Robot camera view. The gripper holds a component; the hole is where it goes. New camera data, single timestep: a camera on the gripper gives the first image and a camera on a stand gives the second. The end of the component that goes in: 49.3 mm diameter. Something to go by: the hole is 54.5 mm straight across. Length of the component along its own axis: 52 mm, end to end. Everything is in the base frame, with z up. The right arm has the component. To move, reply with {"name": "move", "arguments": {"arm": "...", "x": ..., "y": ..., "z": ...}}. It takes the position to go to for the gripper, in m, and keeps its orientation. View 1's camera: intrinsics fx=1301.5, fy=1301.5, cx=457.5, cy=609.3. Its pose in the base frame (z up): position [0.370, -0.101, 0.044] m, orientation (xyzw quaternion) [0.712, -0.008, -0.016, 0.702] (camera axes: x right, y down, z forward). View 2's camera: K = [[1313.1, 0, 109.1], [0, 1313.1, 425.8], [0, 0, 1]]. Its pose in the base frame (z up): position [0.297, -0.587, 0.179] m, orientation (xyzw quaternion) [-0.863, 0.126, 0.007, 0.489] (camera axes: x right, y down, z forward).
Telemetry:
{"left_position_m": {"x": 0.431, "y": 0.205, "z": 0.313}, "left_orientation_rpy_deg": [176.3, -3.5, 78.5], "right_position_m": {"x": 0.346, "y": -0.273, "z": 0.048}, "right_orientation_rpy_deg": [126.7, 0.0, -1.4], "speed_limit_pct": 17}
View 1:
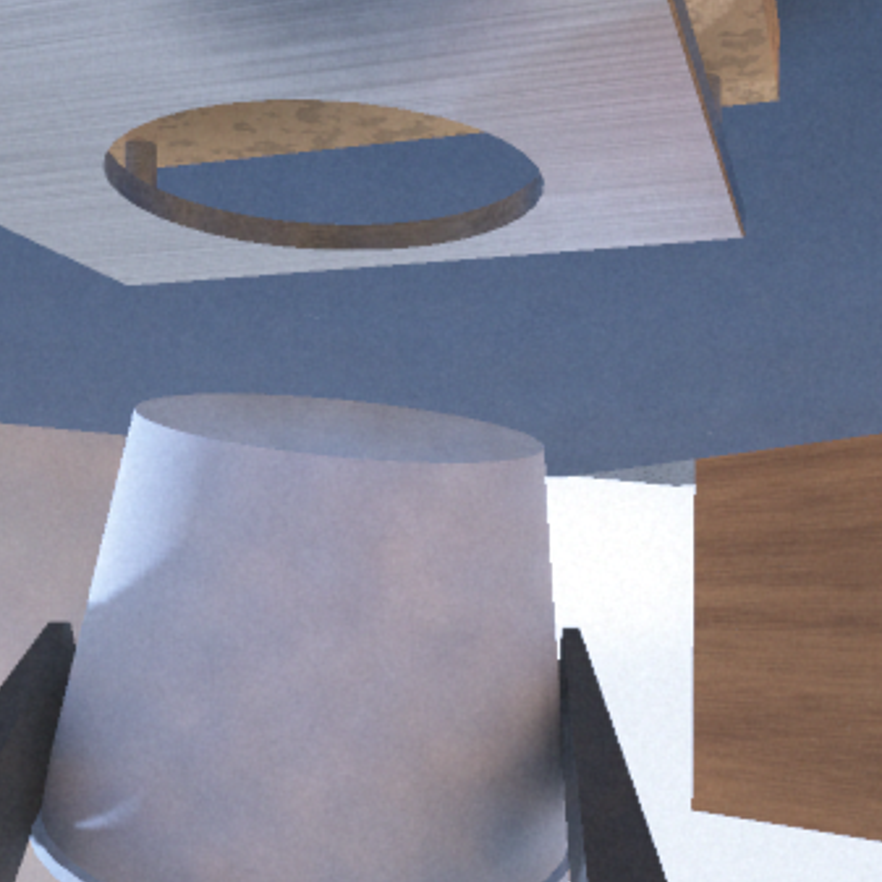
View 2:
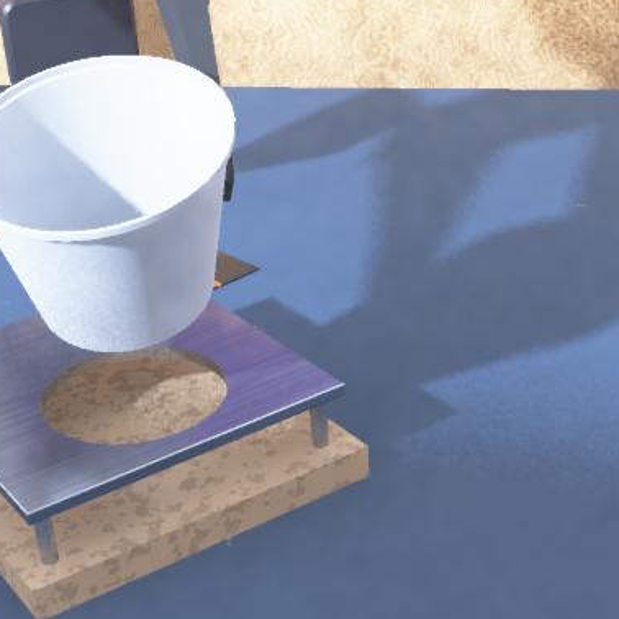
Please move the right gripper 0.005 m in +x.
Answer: {"name": "move", "arguments": {"arm": "right", "x": 0.351, "y": -0.273, "z": 0.048}}

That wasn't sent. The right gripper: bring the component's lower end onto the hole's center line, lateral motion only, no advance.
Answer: {"name": "move", "arguments": {"arm": "right", "x": 0.343, "y": -0.278, "z": 0.048}}
